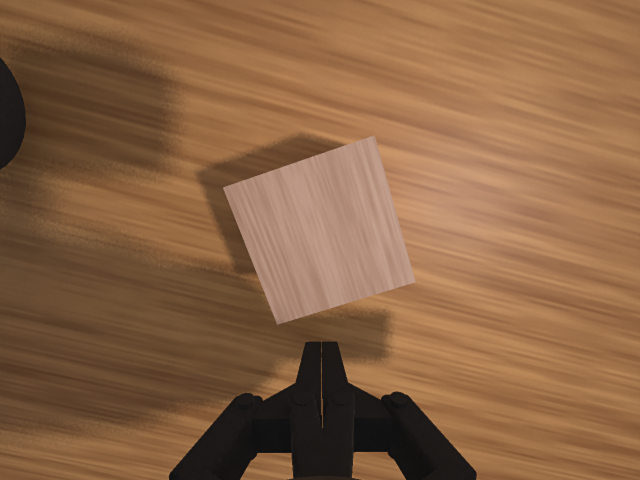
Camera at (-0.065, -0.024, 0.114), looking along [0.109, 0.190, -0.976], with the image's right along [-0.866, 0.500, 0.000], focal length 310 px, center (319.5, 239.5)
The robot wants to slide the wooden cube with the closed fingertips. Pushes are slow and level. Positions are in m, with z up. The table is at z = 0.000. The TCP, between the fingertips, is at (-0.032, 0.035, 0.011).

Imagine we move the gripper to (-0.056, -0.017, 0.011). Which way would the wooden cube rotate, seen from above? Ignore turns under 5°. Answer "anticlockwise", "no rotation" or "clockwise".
clockwise

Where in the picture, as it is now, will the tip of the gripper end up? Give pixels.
(307, 201)

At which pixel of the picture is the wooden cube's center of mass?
(322, 223)

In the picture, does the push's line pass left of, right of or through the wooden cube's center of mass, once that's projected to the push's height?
Left of it
